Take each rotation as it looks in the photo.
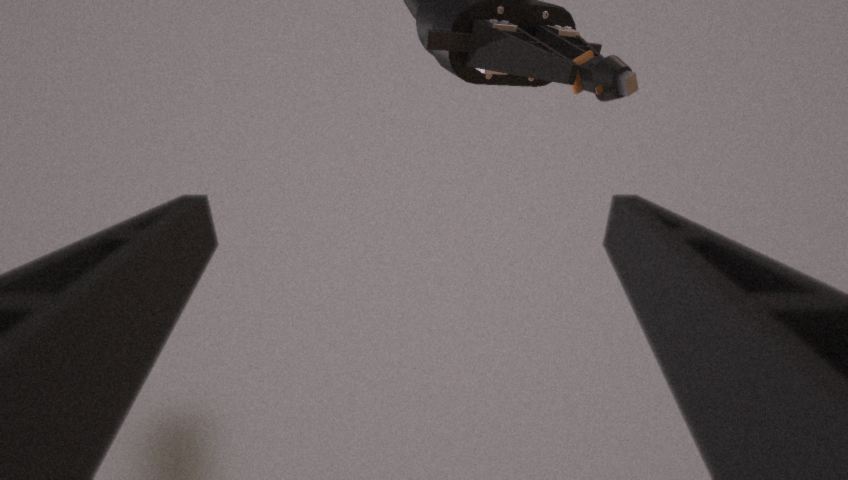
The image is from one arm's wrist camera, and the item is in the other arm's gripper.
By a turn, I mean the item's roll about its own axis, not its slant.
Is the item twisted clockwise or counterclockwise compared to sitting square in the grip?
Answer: Counterclockwise
